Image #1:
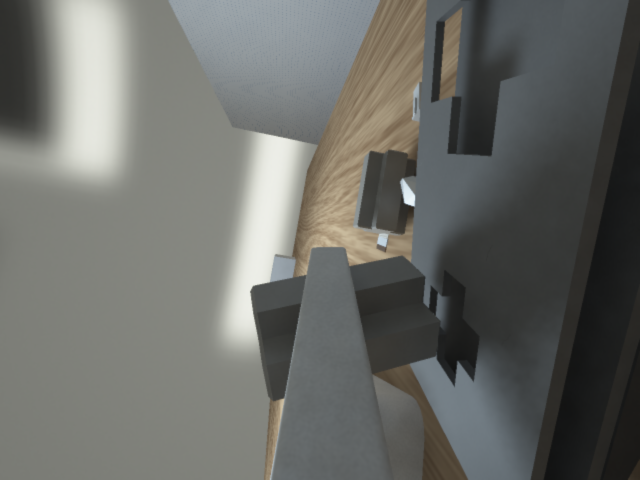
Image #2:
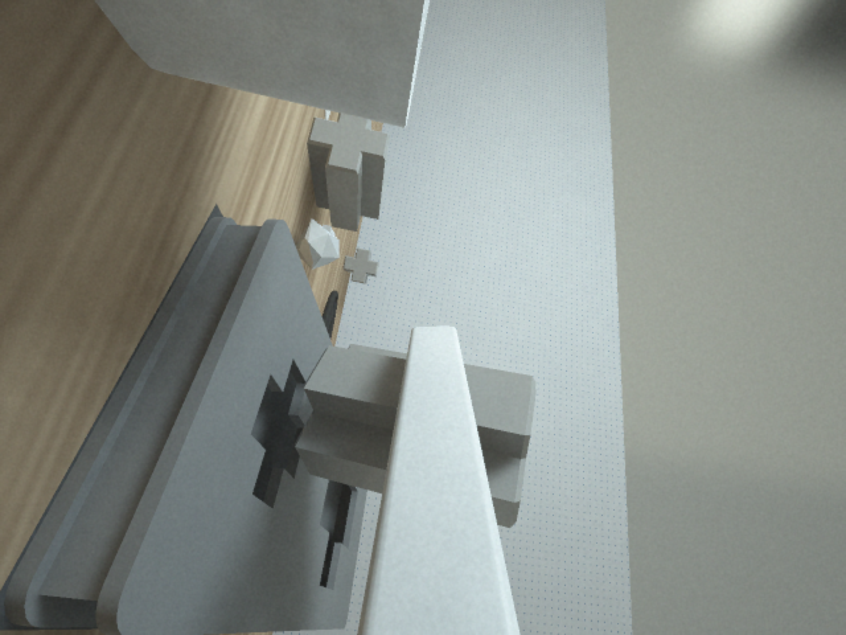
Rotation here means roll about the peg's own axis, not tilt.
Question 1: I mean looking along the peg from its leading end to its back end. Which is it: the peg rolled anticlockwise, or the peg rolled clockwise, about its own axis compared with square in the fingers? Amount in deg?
clockwise, 9.0°

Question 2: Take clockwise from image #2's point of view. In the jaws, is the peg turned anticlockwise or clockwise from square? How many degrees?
anticlockwise, 9.0°

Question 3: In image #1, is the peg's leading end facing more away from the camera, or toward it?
away
